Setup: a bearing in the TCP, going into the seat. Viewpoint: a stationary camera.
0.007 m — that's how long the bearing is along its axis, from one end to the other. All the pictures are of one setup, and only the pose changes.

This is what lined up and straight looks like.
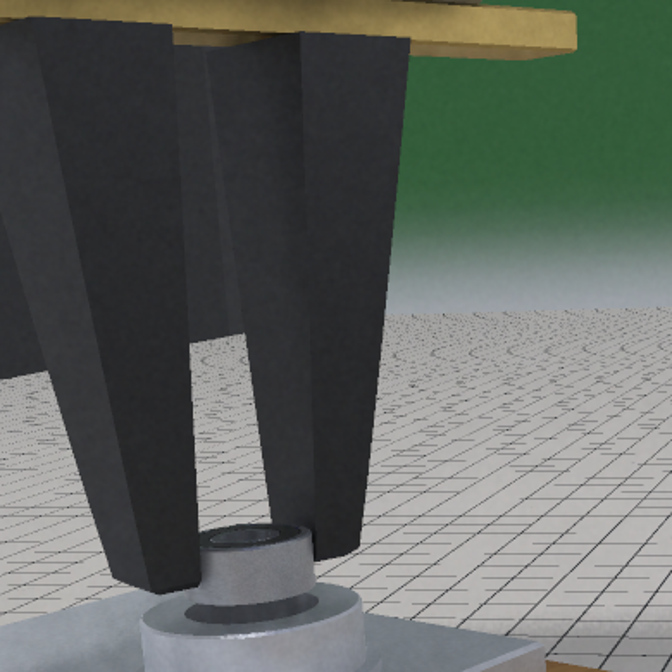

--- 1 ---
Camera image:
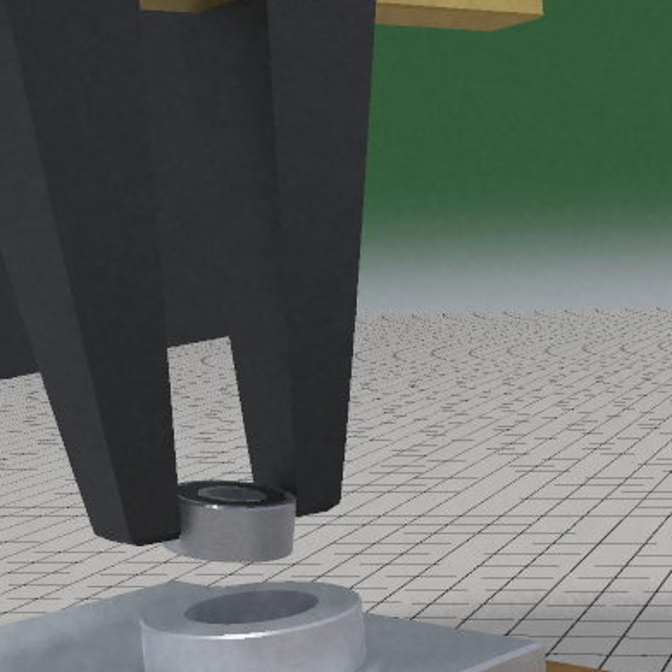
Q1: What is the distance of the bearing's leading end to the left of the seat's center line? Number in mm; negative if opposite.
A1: 2.4

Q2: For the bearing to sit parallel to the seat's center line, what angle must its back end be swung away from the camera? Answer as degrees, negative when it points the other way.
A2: 3

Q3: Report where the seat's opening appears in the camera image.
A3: (252, 606)

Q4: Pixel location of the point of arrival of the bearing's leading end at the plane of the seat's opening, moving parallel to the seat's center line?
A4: (233, 601)

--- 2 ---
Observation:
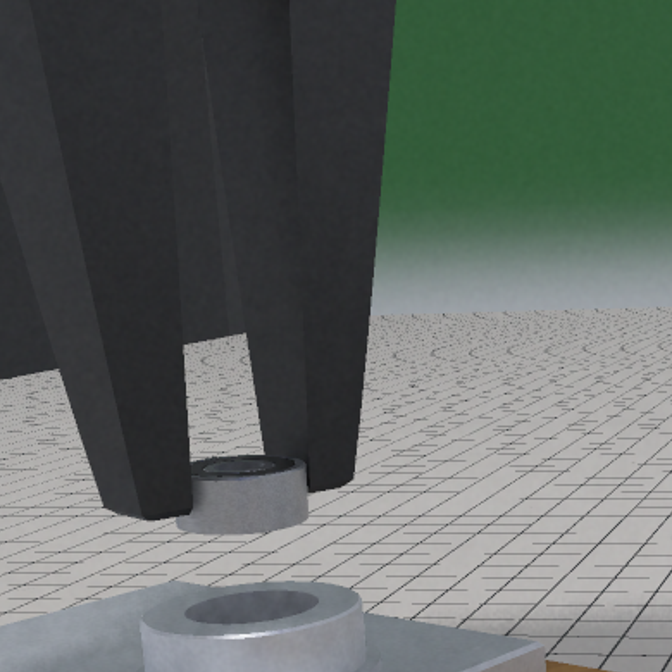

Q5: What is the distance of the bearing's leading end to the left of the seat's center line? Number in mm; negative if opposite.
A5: 0.1

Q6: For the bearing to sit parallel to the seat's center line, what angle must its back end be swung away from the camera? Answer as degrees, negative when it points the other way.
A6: 2

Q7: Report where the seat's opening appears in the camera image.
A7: (252, 606)

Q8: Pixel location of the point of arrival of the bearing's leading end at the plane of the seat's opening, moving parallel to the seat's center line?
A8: (251, 606)

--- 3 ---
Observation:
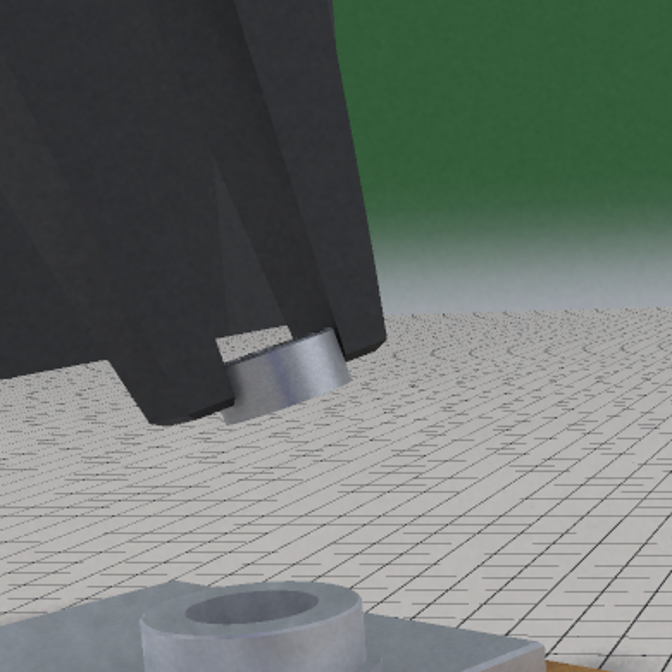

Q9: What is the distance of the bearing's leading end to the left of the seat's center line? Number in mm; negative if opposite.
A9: -7.2

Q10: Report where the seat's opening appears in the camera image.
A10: (252, 606)

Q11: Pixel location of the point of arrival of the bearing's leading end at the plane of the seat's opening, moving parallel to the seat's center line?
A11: (307, 607)

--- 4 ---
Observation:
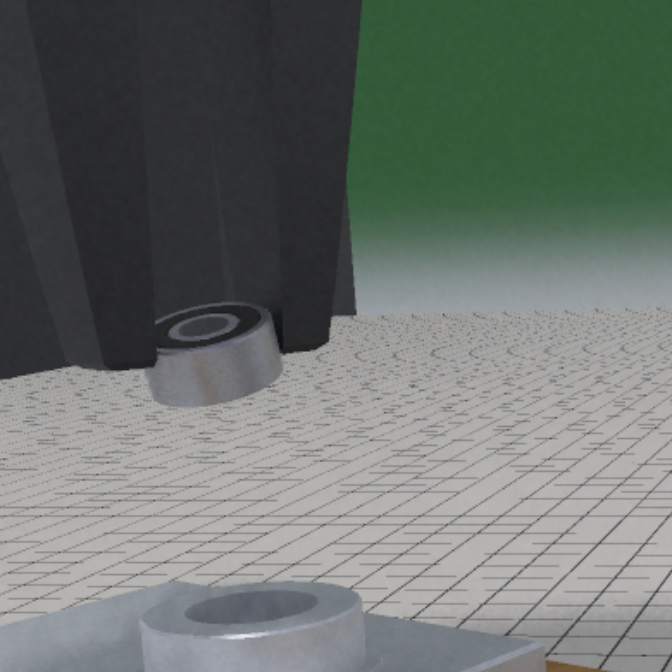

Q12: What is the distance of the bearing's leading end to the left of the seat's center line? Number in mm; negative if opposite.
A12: 1.8

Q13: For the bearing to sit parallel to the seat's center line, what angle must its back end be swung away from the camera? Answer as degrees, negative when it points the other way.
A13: 16

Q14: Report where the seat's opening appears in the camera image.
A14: (252, 606)

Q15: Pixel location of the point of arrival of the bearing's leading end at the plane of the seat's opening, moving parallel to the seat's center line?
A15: (239, 609)

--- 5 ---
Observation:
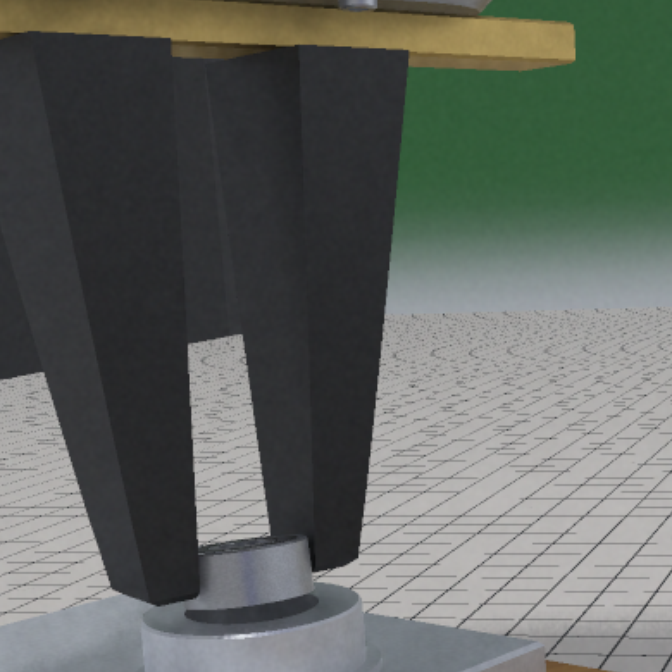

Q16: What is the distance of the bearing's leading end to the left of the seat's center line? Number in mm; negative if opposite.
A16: 0.2

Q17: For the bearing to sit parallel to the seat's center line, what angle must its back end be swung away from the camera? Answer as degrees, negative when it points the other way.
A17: -7

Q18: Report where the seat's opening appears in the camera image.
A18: (252, 606)

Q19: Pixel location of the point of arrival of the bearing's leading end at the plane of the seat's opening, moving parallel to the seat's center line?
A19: (250, 606)

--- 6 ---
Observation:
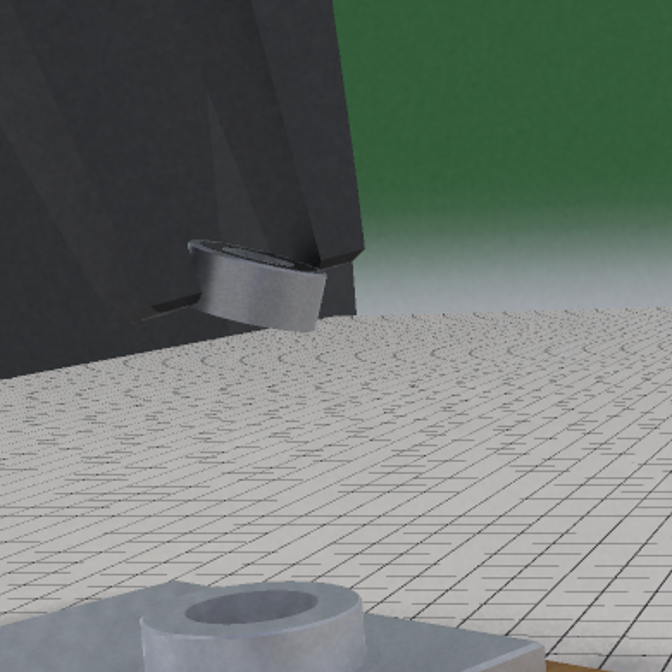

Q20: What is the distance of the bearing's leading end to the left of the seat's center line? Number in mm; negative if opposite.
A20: -2.8

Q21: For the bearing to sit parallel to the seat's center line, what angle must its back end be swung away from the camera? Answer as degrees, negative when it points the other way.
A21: 5

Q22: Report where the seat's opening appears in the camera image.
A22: (252, 606)

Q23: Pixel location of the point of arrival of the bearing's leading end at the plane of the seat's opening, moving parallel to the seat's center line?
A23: (274, 616)

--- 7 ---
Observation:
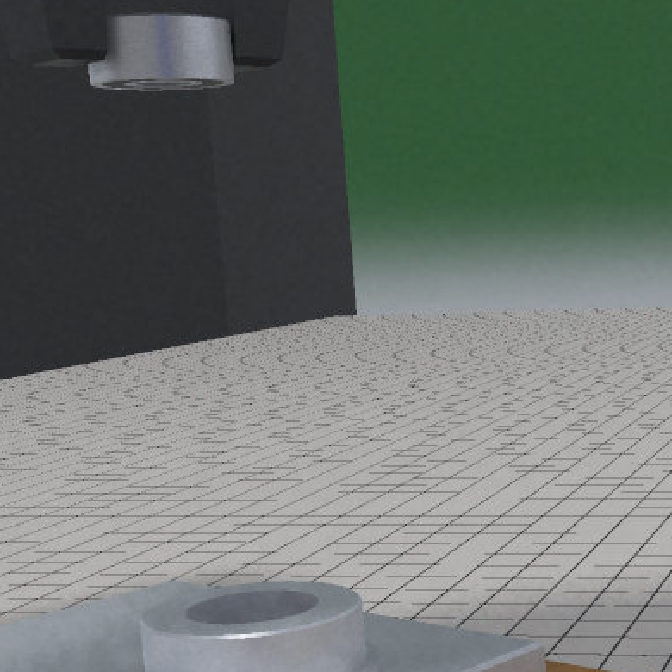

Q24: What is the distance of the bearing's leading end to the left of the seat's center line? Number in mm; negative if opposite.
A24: 4.9

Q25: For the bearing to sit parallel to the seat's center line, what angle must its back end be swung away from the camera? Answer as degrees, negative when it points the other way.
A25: 0

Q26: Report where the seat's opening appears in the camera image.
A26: (252, 606)

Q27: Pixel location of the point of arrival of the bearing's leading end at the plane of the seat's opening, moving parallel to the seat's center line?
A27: (215, 613)
